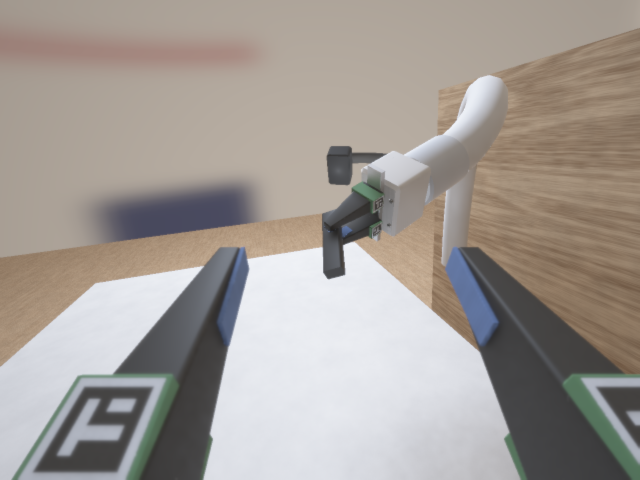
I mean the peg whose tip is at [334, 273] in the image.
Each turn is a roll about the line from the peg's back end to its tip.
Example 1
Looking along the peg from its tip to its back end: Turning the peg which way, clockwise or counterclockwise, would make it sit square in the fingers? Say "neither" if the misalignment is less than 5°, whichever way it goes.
clockwise

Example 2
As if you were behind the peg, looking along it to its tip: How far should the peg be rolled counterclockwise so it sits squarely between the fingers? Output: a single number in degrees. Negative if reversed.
+18

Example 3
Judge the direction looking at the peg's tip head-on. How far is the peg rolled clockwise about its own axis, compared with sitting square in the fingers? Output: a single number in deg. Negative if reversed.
-18

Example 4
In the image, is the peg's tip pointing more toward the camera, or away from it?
toward

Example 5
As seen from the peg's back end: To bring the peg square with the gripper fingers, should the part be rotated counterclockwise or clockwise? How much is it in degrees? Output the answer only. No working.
18° counterclockwise
